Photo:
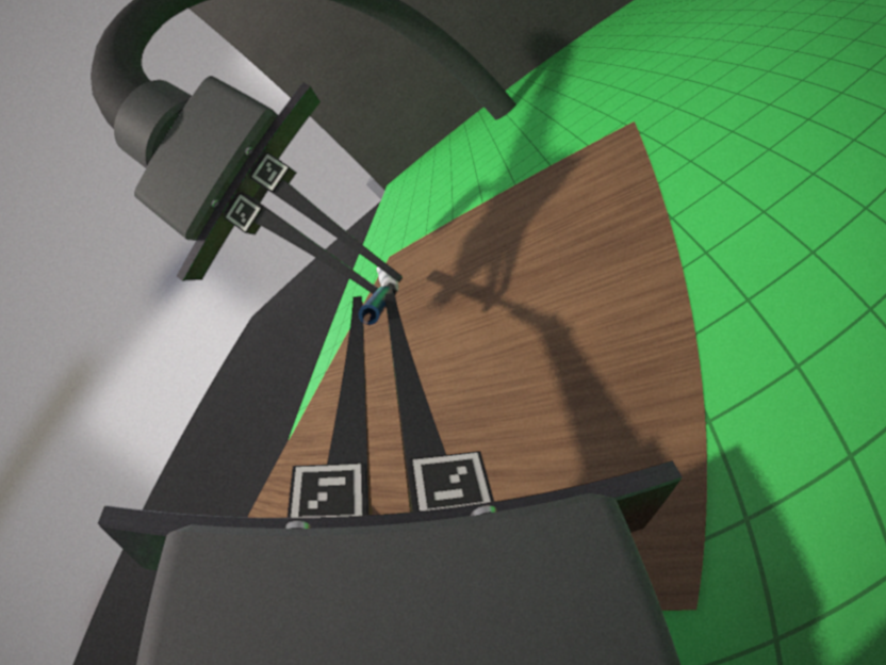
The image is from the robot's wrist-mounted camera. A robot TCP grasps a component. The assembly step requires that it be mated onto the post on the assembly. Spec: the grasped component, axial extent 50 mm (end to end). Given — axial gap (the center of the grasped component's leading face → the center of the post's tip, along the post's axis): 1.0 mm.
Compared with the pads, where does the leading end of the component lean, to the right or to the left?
Right

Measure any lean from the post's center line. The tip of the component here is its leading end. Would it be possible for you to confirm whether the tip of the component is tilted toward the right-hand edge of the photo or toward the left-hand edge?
It is tilted toward the right-hand edge.

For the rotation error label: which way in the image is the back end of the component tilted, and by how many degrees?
Left, 9°

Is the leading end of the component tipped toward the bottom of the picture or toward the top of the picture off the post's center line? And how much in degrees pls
0 deg

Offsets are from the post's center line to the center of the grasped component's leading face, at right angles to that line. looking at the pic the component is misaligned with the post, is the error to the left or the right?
to the left

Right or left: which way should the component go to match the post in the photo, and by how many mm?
Right, 3.6 mm

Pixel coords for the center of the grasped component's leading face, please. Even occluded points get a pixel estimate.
(385, 293)

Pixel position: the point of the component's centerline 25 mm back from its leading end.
(378, 302)

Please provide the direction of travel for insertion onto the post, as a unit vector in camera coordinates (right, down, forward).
[-0.02, -0.20, 0.98]

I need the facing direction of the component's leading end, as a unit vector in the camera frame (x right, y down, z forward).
[0.13, -0.21, 0.97]

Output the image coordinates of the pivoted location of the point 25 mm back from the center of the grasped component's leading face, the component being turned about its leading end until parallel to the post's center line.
(387, 302)

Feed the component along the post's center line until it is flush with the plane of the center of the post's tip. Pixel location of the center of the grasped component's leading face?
(385, 293)

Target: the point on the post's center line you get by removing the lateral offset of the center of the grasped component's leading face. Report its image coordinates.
(392, 293)
